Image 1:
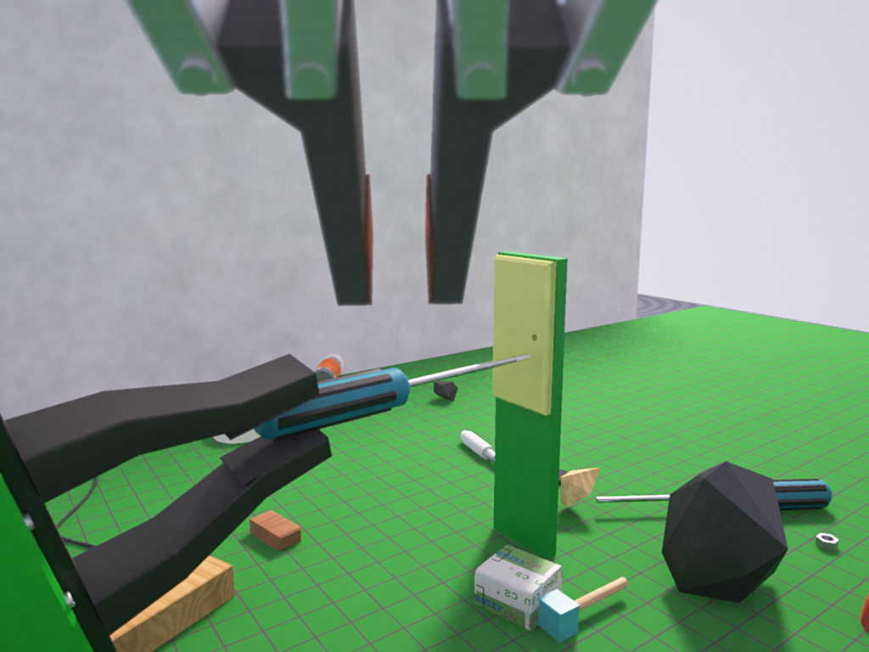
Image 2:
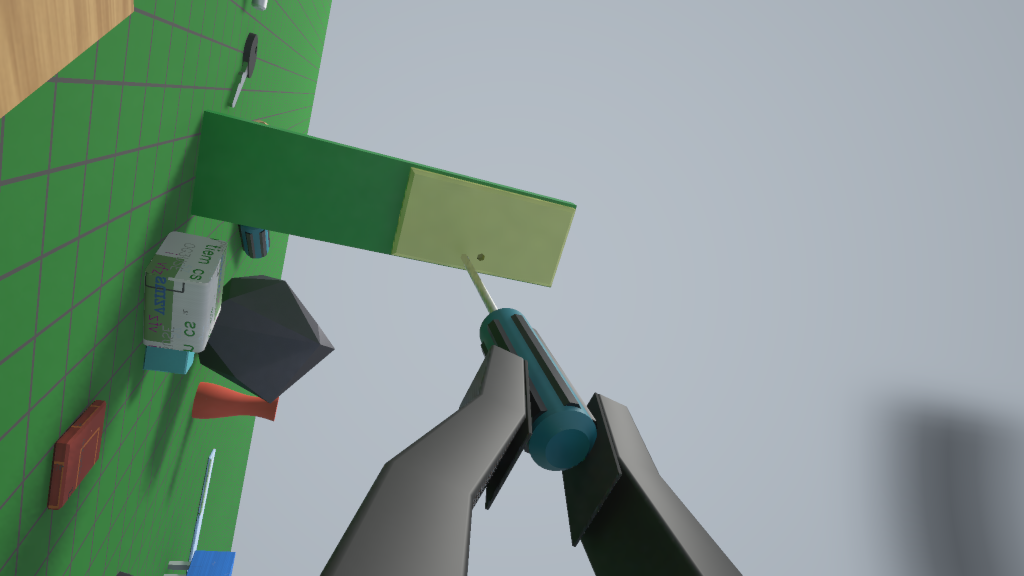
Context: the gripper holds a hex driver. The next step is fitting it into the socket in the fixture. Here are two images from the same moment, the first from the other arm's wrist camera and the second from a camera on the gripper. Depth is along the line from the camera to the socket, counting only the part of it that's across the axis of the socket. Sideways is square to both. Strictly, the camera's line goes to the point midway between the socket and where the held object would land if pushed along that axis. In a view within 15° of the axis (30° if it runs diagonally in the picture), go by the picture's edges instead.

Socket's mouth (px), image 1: (534, 337)
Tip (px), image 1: (528, 356)
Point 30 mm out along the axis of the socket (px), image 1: (491, 346)
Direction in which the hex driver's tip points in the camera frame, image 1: [0.78, -0.13, 0.61]
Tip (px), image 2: (464, 256)
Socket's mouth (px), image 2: (480, 257)
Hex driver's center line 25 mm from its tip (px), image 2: (473, 274)
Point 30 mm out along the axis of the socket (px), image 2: (494, 278)
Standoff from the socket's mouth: 4.5 mm
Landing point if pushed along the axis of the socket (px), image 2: (462, 253)
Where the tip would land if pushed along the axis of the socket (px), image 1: (534, 354)
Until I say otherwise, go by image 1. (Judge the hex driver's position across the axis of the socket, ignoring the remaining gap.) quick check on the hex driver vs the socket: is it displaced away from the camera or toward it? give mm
away from the camera, 2.8 mm
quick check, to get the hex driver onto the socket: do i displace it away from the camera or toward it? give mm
toward the camera, 2.8 mm
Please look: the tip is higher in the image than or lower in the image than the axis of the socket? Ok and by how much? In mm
8.5 mm lower
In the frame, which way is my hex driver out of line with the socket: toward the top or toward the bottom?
bottom
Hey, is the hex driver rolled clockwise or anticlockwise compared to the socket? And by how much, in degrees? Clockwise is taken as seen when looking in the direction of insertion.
Hard to tell from this view: somewhere between 24 degrees clockwise and 10 degrees anticlockwise. I'd look again from closer, or from another side.
